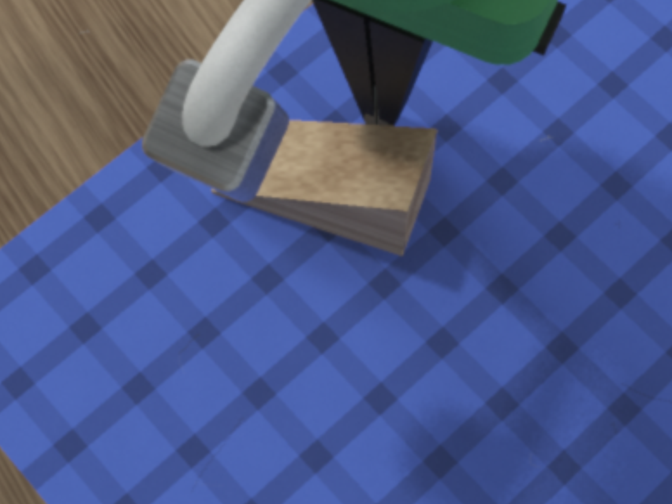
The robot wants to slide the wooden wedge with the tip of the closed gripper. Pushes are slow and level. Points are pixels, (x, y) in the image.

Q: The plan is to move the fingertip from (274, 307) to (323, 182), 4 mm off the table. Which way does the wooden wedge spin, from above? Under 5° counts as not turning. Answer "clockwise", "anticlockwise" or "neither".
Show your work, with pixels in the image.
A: In the image, it goes mostly up.
The center of mass is at (348, 180). Projected to the push's height, it's at (348, 192).
The push's line passes left of the center of mass.
Pushing up, left of the center of mass, turns it clockwise.
Answer: clockwise
